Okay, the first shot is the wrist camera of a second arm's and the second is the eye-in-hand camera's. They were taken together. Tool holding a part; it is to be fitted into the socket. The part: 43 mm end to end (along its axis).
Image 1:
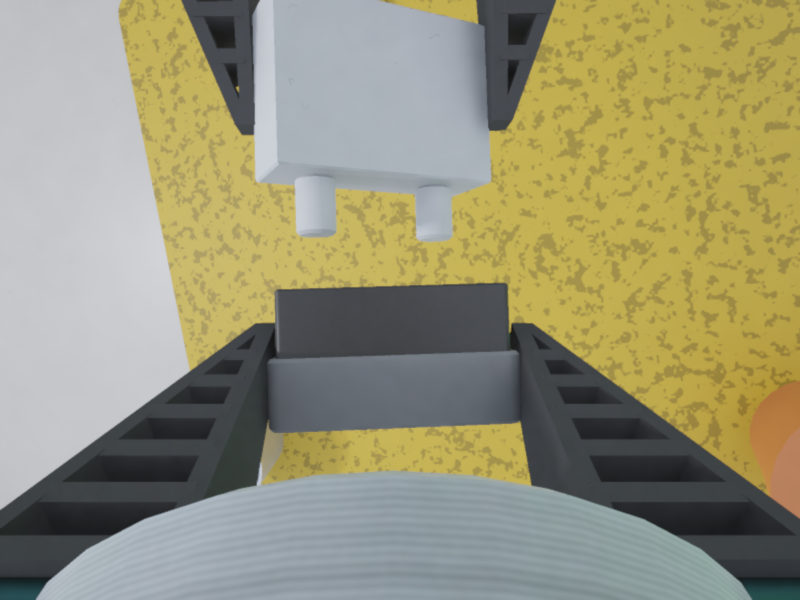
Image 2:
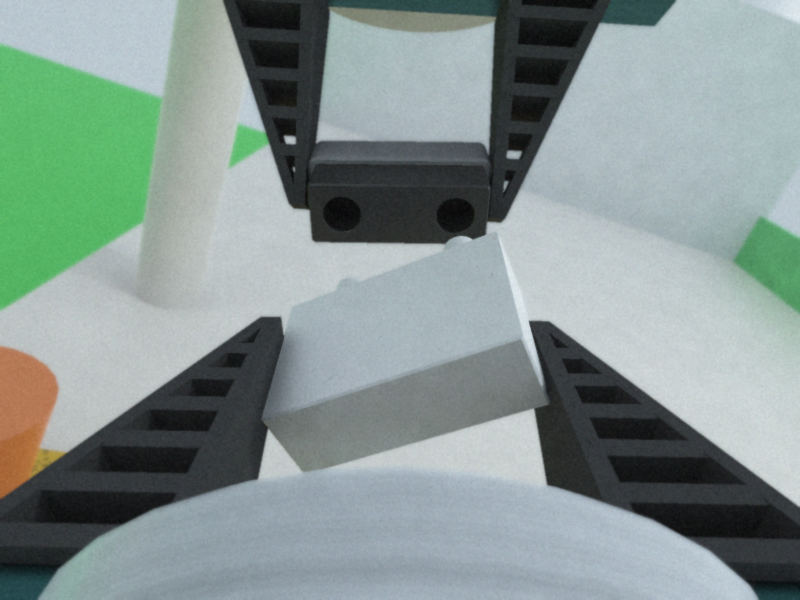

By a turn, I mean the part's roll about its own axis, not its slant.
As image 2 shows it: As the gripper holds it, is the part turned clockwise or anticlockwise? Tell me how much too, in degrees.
24° anticlockwise
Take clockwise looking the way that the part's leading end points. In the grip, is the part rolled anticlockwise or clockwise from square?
Anticlockwise
